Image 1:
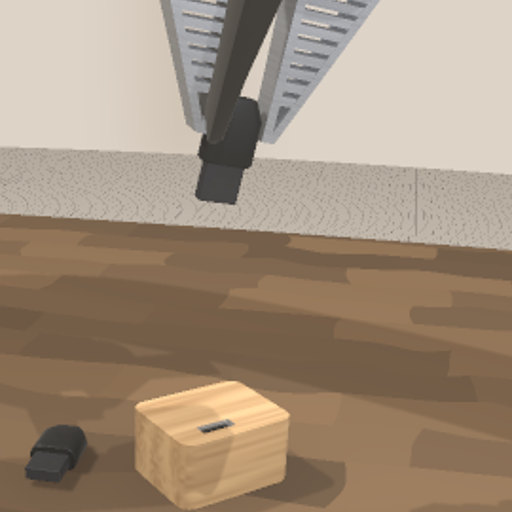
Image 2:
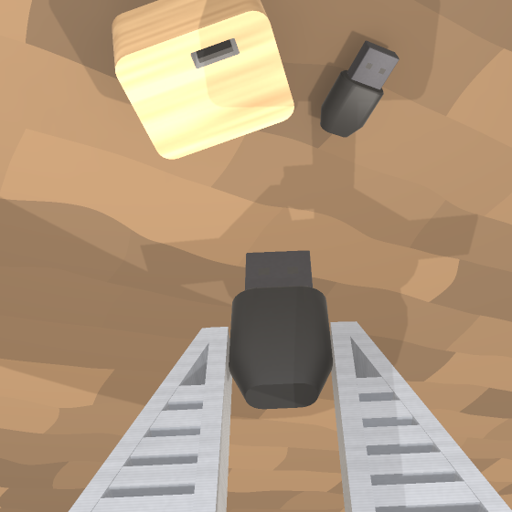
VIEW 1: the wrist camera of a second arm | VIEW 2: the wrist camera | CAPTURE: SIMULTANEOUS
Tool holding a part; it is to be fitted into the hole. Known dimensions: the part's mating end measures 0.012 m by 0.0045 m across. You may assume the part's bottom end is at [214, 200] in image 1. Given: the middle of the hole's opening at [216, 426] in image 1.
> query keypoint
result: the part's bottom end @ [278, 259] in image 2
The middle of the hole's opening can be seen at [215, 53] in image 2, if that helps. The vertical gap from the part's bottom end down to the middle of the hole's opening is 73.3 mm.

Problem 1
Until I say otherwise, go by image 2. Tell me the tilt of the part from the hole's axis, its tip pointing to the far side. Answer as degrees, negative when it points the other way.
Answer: 8

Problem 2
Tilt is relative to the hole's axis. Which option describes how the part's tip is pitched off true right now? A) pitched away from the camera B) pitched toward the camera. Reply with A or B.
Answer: A

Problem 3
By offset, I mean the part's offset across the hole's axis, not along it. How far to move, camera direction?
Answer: 3.3 mm toward the camera.

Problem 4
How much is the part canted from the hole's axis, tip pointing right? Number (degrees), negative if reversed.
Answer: 10

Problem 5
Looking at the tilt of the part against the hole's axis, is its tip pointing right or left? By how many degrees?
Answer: right, 10°

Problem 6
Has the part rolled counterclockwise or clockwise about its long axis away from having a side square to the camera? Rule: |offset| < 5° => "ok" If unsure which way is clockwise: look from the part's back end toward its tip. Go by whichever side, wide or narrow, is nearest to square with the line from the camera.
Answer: ok

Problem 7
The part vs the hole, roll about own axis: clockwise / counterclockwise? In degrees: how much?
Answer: clockwise, 14°

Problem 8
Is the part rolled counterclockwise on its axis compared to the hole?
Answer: no
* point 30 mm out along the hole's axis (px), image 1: [219, 339]
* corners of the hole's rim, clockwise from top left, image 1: [195, 427], [227, 418], [236, 424], [204, 433]
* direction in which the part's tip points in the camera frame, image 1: [-0.19, 0.91, 0.36]
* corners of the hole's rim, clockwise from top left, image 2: [189, 53], [234, 37], [239, 53], [196, 69]
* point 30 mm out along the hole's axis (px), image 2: [233, 117]
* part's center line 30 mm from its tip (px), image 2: [281, 386]
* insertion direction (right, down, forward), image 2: [-0.23, -0.72, 0.65]
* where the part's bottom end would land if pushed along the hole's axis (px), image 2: [220, 63]
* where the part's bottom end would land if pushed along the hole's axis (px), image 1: [209, 422]

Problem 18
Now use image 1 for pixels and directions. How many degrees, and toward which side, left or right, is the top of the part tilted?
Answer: 13 degrees, right
